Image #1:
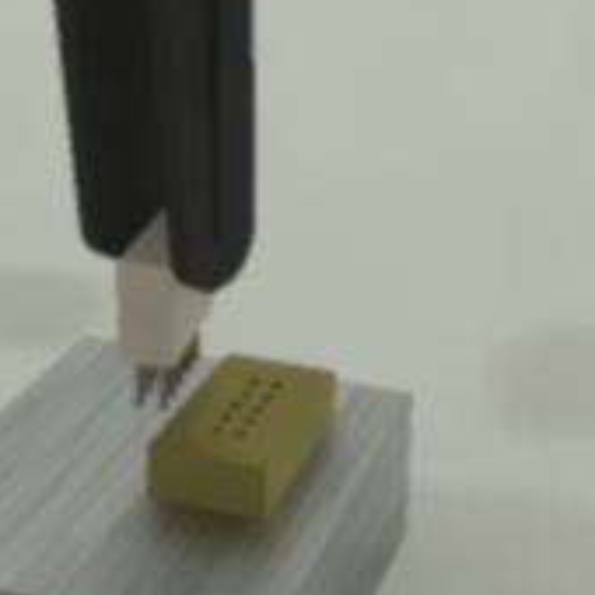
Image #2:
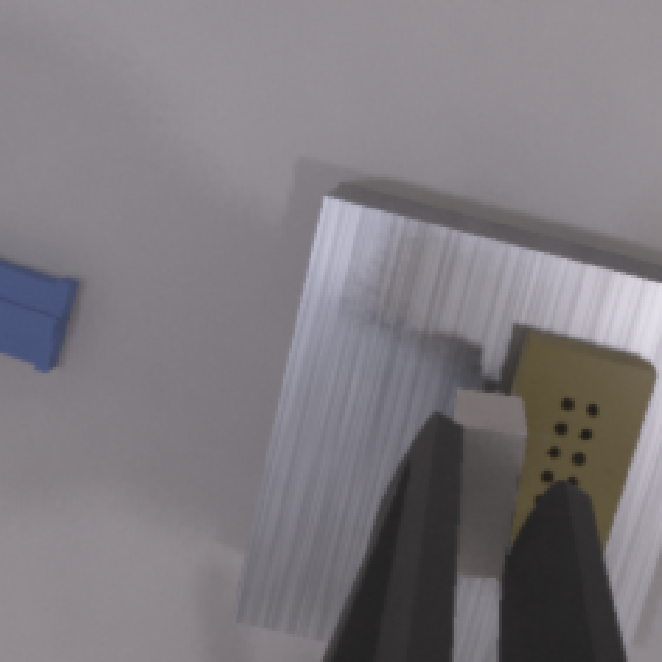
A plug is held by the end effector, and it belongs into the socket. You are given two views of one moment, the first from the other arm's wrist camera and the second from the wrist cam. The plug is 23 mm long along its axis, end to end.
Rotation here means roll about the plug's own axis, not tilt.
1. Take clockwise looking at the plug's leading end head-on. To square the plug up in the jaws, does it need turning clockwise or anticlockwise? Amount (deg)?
anticlockwise, 22°
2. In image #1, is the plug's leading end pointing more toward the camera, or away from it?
away
